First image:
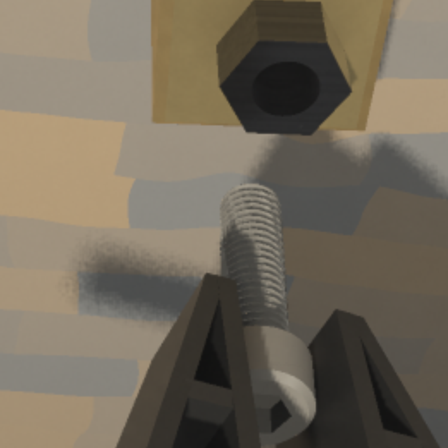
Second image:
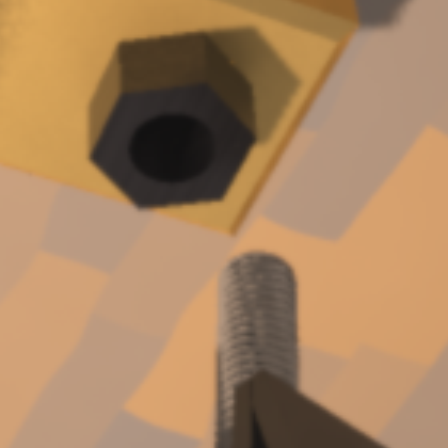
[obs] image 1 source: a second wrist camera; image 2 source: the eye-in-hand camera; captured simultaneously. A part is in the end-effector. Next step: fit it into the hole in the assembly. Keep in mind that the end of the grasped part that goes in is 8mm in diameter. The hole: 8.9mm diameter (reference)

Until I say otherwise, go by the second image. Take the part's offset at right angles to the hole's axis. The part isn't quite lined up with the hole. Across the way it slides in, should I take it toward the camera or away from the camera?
toward

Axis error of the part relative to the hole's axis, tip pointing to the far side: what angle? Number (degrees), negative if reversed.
-1

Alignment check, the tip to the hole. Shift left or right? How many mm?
7.5 mm left

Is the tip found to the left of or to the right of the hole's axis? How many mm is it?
7.5 mm right

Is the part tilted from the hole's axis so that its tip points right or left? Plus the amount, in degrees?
4 degrees right

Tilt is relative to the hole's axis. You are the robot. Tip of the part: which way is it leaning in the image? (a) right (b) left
a
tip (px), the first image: [250, 205]
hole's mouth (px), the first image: [285, 89]
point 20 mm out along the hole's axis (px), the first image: [299, 192]
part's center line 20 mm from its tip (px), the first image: [254, 314]
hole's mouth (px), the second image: [172, 148]
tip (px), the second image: [257, 278]
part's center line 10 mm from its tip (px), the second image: [257, 349]
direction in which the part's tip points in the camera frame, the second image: [0.06, -0.70, 0.71]
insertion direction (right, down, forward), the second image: [0.00, -0.69, 0.73]
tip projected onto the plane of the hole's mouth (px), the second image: [250, 208]
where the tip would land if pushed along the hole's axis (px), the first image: [245, 150]

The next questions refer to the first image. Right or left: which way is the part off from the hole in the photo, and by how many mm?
Left, 6.2 mm

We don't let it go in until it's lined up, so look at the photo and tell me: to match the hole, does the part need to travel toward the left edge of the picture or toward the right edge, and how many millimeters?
Toward the right edge, 6.2 mm
